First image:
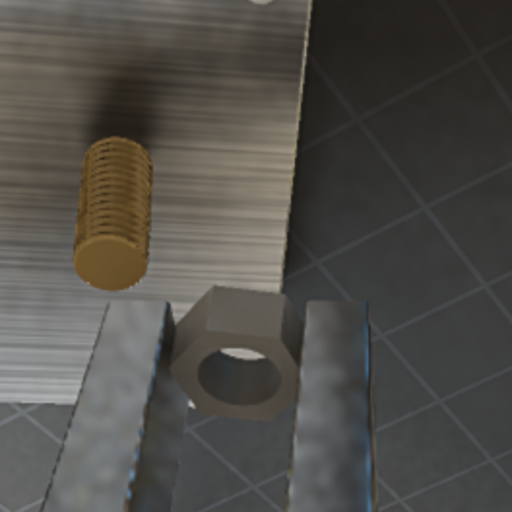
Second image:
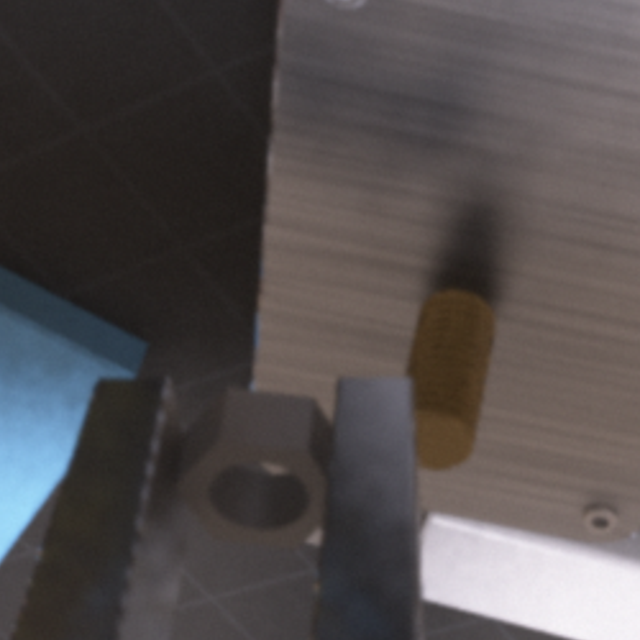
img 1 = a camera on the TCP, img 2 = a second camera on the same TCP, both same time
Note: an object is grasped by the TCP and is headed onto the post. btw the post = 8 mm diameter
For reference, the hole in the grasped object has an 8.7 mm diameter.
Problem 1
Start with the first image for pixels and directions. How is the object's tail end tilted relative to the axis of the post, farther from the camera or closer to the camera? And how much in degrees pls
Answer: Farther, 1°
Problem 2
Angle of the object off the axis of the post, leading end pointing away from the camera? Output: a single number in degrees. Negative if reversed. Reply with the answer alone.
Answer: -1
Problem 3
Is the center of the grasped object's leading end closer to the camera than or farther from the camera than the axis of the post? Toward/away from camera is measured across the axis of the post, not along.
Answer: Farther
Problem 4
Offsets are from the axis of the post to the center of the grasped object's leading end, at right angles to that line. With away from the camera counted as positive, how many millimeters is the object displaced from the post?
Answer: 2.9 mm
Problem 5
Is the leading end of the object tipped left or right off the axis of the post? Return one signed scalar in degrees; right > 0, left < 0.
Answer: +6
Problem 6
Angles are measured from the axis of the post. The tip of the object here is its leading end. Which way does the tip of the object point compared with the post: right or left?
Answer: Right
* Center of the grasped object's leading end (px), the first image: x=246, y=330
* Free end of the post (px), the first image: x=110, y=265
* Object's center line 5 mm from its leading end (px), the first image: x=241, y=364
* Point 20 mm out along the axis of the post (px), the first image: x=99, y=404
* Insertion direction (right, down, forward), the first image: [-0.11, -0.72, 0.68]
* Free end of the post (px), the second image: x=431, y=444
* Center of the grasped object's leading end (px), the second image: x=267, y=440
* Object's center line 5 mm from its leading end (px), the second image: x=261, y=481
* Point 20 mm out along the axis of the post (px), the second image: x=396, y=612
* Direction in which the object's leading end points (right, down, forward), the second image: [0.00, -0.73, 0.68]
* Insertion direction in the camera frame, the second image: [0.11, -0.73, 0.67]
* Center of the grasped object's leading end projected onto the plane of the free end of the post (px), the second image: x=281, y=392
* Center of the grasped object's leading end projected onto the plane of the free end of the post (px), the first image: x=245, y=291
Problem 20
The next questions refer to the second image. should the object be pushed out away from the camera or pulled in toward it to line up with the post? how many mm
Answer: pushed out away from the camera, 1.8 mm
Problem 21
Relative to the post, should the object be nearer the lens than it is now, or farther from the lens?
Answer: Farther
